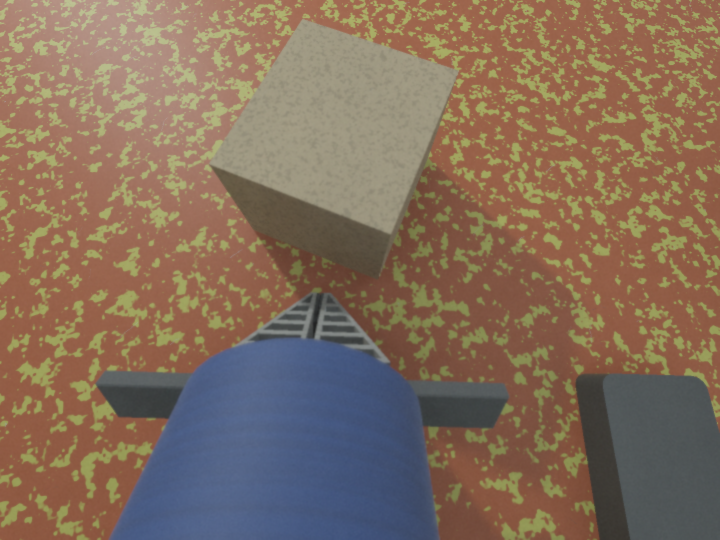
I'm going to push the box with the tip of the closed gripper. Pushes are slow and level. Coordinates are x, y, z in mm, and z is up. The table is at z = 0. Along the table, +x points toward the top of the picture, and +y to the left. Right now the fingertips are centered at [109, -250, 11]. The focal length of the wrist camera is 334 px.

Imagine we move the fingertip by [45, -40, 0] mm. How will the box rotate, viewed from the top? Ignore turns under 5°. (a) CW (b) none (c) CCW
c

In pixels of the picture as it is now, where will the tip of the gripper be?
[402, 218]
